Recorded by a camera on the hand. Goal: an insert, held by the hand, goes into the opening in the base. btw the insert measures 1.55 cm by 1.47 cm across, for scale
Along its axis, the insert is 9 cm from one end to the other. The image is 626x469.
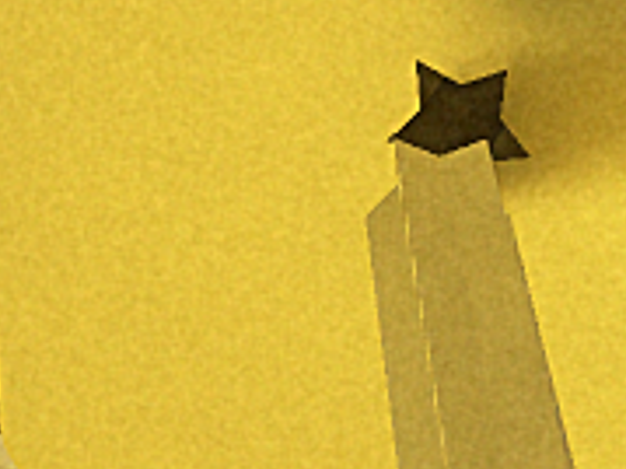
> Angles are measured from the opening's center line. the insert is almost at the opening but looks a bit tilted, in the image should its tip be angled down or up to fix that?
its tip should be angled down.

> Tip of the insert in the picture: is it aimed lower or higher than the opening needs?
higher

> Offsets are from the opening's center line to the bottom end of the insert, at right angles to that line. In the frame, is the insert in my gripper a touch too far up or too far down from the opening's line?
down

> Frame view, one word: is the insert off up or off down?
down

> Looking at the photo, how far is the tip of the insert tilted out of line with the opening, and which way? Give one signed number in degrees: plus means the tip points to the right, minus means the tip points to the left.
-15.5°
